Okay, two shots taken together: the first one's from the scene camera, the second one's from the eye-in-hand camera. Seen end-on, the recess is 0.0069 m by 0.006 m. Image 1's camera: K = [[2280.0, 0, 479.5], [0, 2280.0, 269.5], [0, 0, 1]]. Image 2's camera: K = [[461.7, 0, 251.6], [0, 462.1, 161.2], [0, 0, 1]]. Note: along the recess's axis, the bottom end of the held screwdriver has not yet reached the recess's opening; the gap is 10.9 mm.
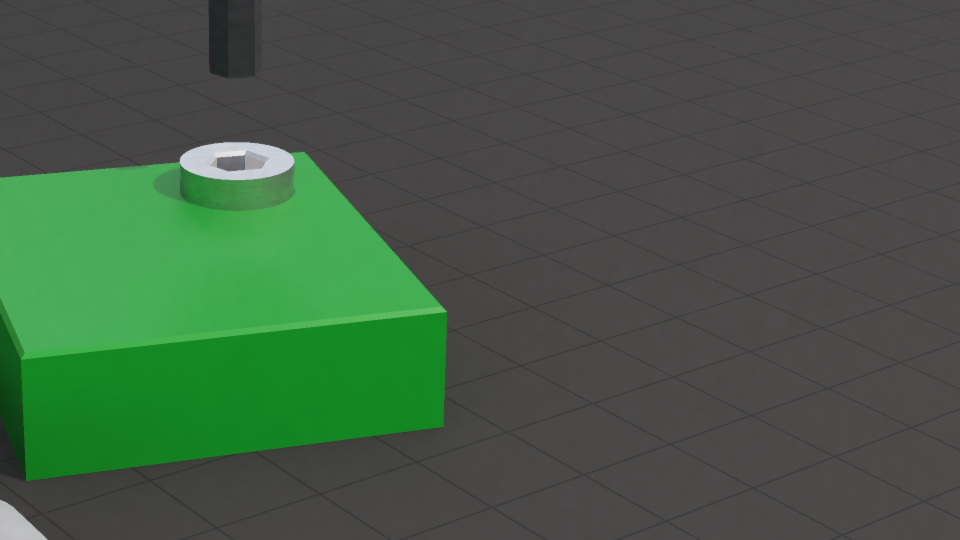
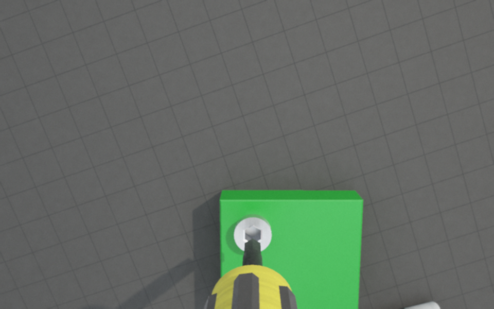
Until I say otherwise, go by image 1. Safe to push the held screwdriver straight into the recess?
Yes. It's lined up and straight, so guide it straight in.
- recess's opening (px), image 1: [237, 160]
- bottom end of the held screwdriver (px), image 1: [235, 72]
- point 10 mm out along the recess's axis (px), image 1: [236, 80]
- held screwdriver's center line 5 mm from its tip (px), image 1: [235, 31]
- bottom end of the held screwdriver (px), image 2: [252, 246]
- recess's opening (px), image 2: [252, 235]
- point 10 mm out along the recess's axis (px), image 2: [252, 245]
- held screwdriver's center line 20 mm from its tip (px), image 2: [252, 271]
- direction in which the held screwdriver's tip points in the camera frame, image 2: [0.00, -0.19, 0.98]
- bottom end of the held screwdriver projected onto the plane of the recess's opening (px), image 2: [252, 235]
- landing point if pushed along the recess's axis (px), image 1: [236, 160]
